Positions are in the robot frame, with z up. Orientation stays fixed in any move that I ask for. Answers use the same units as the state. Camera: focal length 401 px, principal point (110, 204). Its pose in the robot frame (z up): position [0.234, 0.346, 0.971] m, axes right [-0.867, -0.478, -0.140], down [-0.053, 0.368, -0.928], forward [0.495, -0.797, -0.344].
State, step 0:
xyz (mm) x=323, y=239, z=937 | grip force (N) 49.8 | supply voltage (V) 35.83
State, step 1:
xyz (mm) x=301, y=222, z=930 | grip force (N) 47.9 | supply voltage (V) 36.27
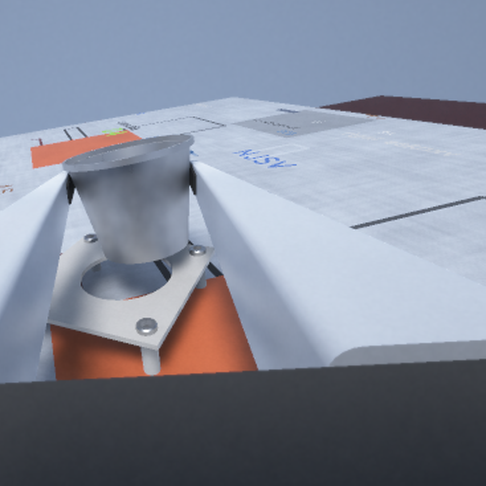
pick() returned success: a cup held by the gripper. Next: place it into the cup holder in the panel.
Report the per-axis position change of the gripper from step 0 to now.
x=-22, y=-17, z=-7
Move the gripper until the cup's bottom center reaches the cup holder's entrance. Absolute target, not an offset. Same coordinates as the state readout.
x=306, y=231, z=923
